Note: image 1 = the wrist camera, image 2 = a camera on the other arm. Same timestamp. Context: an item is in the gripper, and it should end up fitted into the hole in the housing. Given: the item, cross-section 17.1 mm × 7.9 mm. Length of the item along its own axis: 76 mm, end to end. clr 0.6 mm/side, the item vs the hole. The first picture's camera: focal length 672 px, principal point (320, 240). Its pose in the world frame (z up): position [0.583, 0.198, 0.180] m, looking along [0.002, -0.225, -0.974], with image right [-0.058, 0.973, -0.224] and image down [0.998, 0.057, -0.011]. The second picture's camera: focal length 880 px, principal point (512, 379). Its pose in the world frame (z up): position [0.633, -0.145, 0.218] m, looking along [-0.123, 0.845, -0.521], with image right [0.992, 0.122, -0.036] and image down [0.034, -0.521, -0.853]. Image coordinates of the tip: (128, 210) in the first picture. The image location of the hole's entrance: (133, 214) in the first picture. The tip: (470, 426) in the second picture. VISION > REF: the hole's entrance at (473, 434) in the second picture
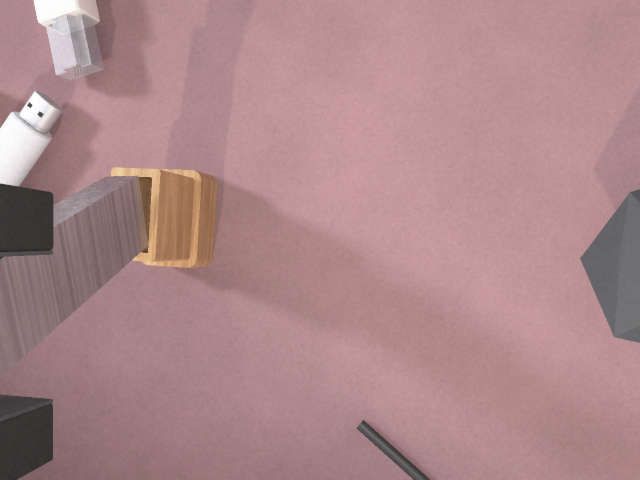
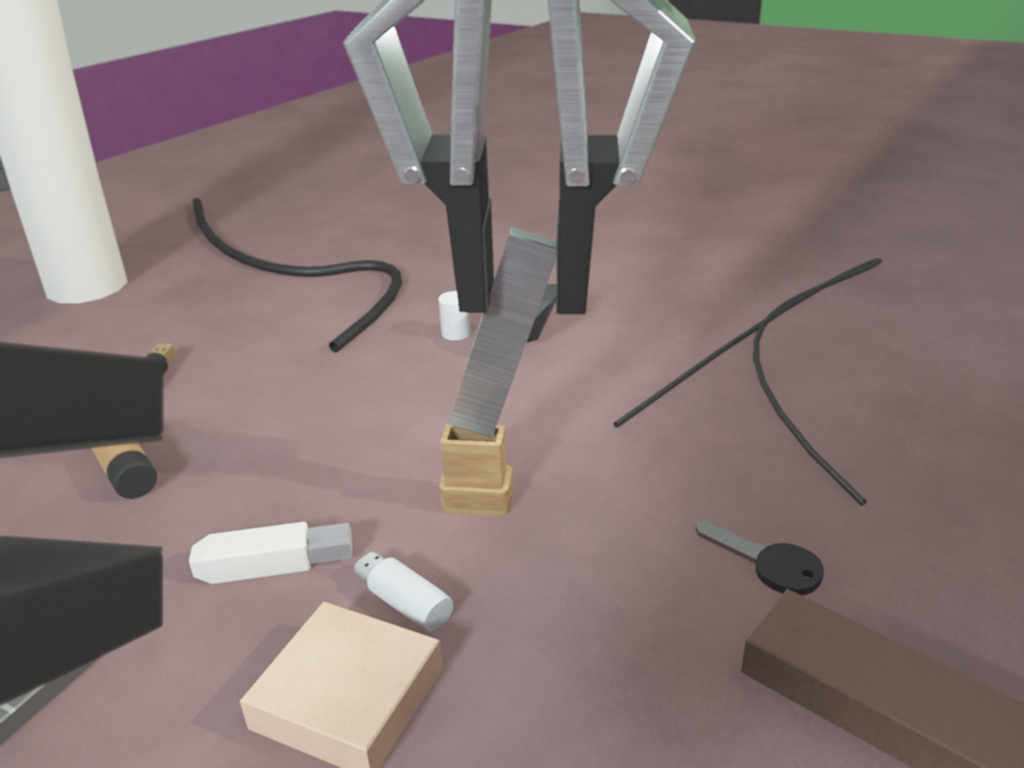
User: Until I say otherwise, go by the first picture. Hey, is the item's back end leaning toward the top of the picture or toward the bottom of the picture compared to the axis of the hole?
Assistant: Down
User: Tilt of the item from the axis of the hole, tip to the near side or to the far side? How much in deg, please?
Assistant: Far side, 7°
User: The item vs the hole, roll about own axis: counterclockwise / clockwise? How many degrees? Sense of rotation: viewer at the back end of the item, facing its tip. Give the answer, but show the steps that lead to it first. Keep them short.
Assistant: Across its tip, its midline runs from (123, 177) to (133, 242)
Matched to the hole, that would run from (125, 177) to (131, 242)
So it's rolled about 3° counterclockwise
Final answer: Counterclockwise, 3°
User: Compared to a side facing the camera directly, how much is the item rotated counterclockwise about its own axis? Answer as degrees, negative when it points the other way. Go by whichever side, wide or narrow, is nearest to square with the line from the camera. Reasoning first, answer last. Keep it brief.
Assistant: Across its tip, its midline runs from (123, 177) to (133, 242)
Square to the camera, that would run from (107, 183) to (149, 237)
So it's rolled about 32° clockwise
Final answer: -32
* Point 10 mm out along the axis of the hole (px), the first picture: (111, 212)
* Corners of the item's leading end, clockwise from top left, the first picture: (109, 178), (137, 177), (146, 242), (119, 242)
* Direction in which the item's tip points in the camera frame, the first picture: [0.13, -0.32, 0.94]
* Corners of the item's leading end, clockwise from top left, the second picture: (451, 415), (492, 428), (490, 437), (448, 424)
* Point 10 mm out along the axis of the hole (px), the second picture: (471, 411)
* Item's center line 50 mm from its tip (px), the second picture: (511, 306)
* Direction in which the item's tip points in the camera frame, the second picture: [-0.30, 0.85, 0.44]
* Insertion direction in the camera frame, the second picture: [0.04, 0.85, 0.52]
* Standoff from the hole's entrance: 3.1 mm
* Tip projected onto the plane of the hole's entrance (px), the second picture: (471, 433)
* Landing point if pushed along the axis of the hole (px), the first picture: (134, 211)
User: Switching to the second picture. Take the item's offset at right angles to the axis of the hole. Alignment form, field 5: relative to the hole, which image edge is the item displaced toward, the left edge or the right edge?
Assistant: Left edge
